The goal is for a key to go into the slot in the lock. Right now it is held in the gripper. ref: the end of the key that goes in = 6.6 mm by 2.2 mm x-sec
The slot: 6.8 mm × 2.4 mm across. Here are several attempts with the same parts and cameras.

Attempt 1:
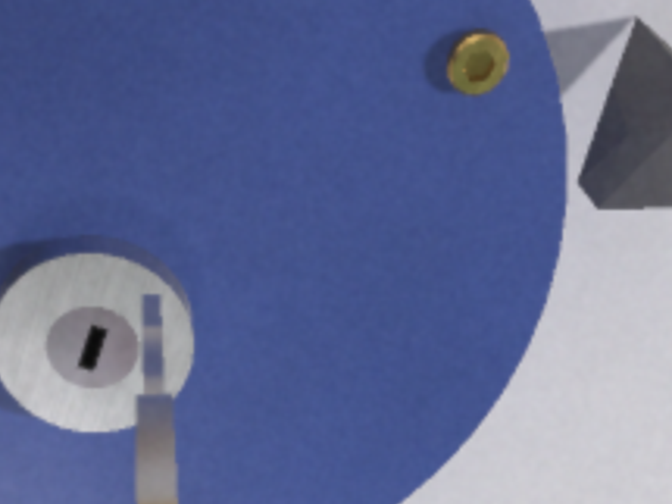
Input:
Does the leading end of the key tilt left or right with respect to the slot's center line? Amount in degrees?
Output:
0°
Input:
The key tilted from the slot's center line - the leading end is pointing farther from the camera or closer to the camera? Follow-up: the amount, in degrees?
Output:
1° farther
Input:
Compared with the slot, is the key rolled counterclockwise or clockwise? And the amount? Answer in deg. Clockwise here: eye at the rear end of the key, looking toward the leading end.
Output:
20° counterclockwise
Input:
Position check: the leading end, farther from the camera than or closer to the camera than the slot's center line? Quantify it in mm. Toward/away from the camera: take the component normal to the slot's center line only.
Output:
17.5 mm closer

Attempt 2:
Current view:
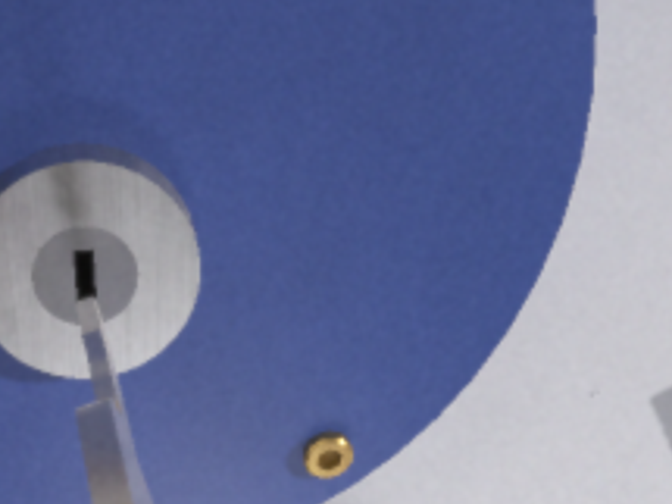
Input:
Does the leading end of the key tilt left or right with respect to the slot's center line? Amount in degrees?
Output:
4° left
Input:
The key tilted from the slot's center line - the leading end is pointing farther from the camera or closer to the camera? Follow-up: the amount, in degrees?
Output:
0°
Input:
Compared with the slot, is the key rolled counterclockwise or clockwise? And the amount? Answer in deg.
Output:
15° counterclockwise
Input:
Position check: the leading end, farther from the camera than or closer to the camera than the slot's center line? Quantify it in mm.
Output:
0.0 mm
